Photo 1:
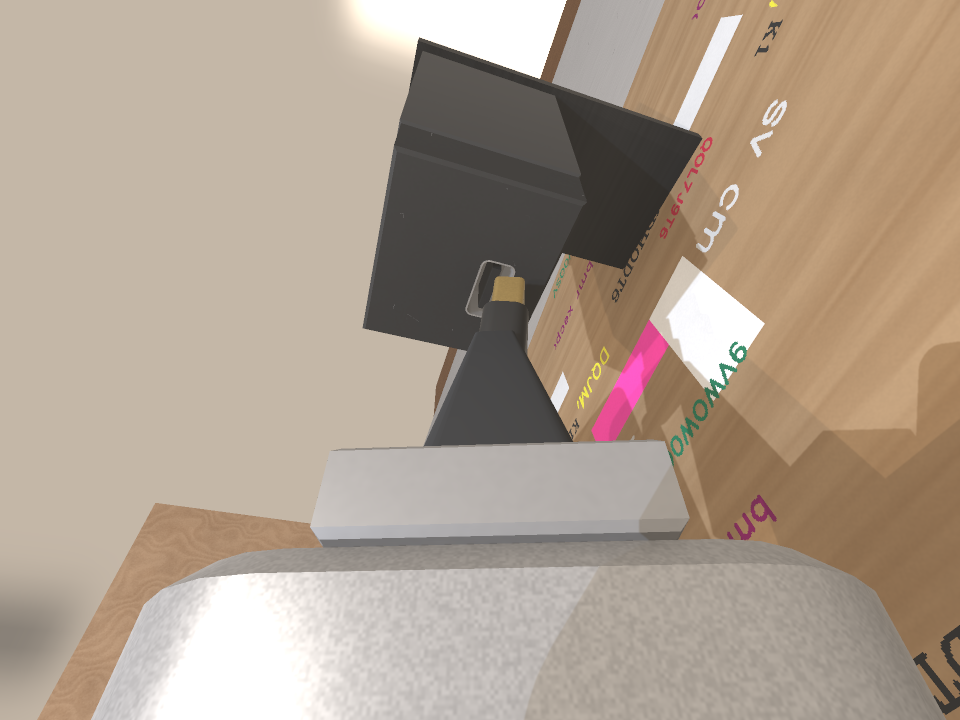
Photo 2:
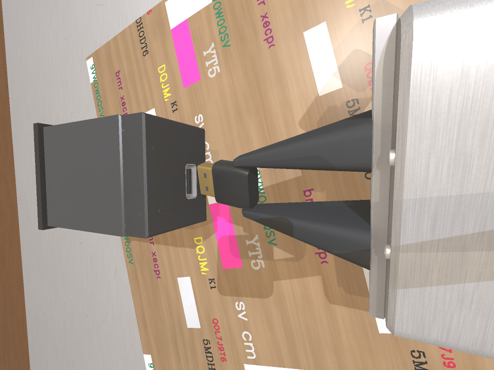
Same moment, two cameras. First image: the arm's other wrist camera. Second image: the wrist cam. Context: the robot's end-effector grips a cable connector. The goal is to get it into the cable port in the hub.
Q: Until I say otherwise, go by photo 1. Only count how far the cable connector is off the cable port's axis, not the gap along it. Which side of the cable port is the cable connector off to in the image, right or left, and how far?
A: Right, 5.2 mm

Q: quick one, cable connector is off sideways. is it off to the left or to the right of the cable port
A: to the right

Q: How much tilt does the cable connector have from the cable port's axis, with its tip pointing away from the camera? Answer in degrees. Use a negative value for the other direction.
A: -7

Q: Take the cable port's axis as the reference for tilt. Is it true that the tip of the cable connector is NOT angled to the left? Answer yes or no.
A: yes

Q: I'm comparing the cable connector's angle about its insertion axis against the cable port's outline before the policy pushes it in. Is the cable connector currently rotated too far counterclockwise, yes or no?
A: Yes.
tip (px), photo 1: x=510, y=300
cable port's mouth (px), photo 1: x=489, y=291
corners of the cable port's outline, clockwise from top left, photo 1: x=484, y=260, x=515, y=268, x=494, y=319, x=465, y=312
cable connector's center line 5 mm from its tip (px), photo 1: x=508, y=314
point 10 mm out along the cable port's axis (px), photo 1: x=489, y=315
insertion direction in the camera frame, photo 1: [0.00, -0.71, 0.71]
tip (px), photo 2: x=203, y=178
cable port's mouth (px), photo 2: x=191, y=181
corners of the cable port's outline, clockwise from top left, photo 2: x=186, y=164, x=195, y=165, x=196, y=197, x=186, y=198
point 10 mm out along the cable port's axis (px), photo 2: x=207, y=181
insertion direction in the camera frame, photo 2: [-0.90, -0.01, 0.44]
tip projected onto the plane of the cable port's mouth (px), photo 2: x=197, y=178
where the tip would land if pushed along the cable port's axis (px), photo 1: x=509, y=291
